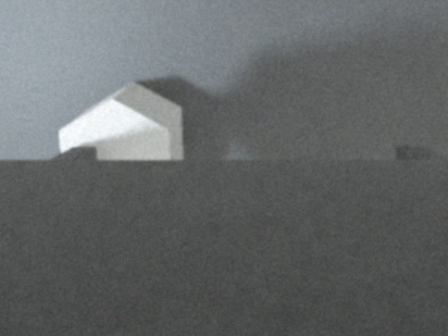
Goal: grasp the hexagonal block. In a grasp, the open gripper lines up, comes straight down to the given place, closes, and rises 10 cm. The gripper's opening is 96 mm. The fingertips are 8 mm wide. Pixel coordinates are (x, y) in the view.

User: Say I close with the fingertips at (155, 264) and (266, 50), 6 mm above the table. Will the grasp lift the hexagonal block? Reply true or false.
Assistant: false
